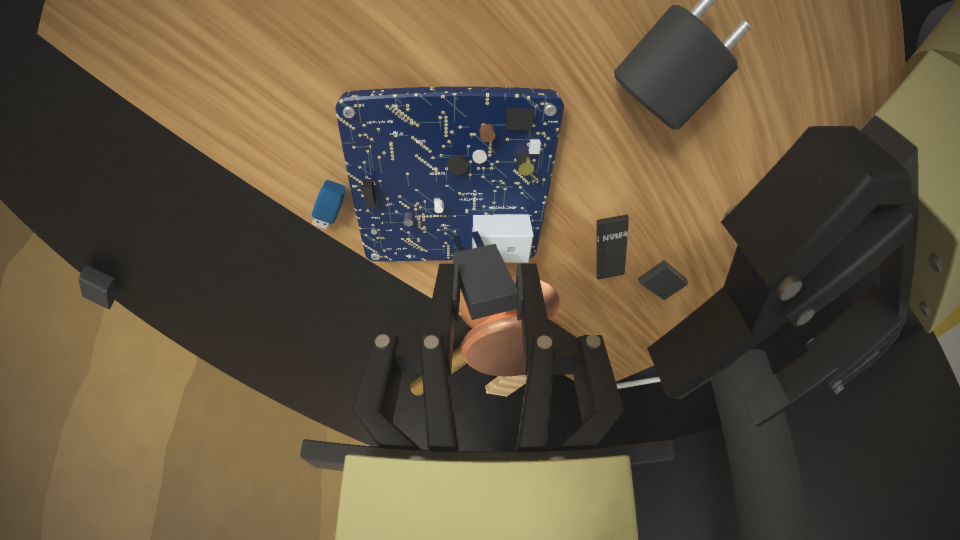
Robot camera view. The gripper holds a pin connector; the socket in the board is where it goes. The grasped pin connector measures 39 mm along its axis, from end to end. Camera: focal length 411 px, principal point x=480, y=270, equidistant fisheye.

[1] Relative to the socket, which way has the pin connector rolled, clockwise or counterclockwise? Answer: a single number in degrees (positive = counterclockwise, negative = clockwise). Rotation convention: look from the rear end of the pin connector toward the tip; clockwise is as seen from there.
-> 3
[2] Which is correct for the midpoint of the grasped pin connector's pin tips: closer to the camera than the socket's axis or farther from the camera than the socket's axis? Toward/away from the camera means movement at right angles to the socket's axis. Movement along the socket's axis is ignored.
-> closer
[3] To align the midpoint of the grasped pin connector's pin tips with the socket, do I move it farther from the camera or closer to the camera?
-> farther
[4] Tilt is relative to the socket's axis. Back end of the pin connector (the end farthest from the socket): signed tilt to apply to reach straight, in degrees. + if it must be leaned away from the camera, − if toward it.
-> 3°
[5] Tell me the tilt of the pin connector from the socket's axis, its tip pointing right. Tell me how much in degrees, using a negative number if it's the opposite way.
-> -13
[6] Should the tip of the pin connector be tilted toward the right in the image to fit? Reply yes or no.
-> yes
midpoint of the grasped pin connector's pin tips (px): x=465, y=235
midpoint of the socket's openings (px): x=502, y=250
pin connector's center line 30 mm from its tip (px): x=487, y=287
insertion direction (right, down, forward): [-0.06, -0.75, 0.65]
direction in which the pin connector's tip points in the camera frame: [-0.28, -0.68, 0.68]
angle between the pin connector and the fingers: 18 degrees
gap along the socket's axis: 2.8 mm
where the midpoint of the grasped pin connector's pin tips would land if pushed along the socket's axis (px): x=465, y=230
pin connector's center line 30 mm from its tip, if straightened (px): x=468, y=293
